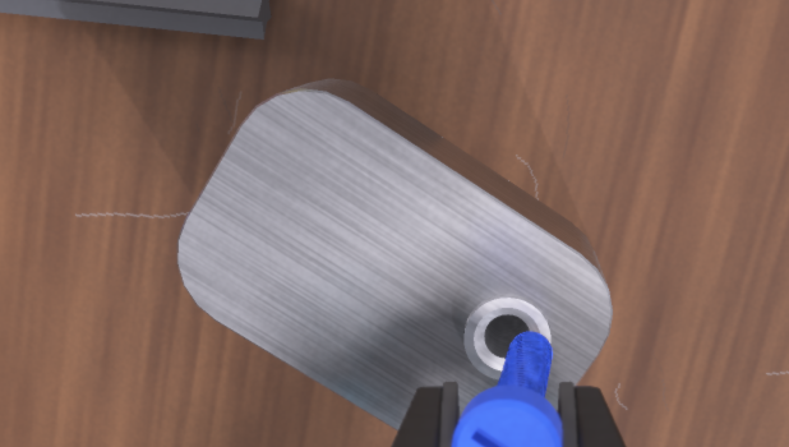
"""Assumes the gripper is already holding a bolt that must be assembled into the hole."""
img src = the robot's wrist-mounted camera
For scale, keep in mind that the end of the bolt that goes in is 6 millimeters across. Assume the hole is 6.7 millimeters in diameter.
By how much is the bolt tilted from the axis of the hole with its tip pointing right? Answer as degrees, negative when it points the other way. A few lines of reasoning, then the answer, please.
Tip at (530, 351)
30 mm back along its center line: (509, 437)
If it were straight, that would be at (536, 439)
The difference has a component of 26.9 px left
At about 9.36 px/mm, that's 26.9 / 9.36 = 2.9 mm
Its tail end leans asin(2.9 / 30) = 6° that way, so its tip points right
Answer: 6
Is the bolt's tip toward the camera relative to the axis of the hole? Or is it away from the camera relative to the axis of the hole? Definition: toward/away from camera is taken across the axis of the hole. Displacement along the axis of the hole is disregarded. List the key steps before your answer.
Tip at (530, 351), hole at (507, 339)
Gap along the axis ≈ 8.3 mm
Pushed straight in, it lands at (529, 333)
Its miss has a component of 5.9 px toward the camera
Scale that way ≈ 6.68 px/mm
Offset = 5.9 / 6.68 = 0.9 mm
Answer: toward
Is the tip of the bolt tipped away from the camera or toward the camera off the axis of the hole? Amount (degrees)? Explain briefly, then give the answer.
If it were straight, the bolt would be seen about 18° from end-on
It's seen about 18° from end-on
Its tail end leans 18 - 18 = 0°
Answer: 0 degrees
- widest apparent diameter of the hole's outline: 47 px
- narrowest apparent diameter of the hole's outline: 44 px
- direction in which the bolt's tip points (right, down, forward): [0.10, -0.26, 0.96]
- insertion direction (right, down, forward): [0.00, -0.27, 0.96]
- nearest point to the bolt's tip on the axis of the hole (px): (507, 358)
